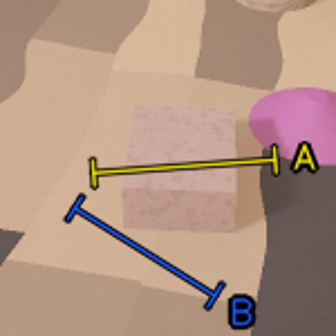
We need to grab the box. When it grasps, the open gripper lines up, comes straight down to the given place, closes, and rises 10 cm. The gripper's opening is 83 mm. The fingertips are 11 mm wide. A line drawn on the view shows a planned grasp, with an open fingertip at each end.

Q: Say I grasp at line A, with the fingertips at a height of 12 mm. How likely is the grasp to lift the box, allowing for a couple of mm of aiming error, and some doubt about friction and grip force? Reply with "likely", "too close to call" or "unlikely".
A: likely
